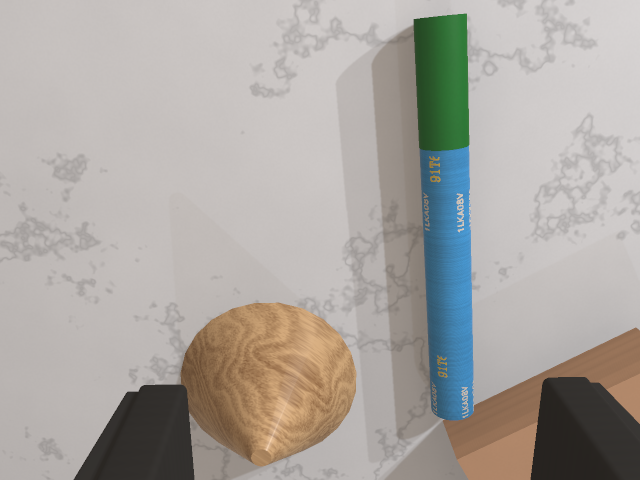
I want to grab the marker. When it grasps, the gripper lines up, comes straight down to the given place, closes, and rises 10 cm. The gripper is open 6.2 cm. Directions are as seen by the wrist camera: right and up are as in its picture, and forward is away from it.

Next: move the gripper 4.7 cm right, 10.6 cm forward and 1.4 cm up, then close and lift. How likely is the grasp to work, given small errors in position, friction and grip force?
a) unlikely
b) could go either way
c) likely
b
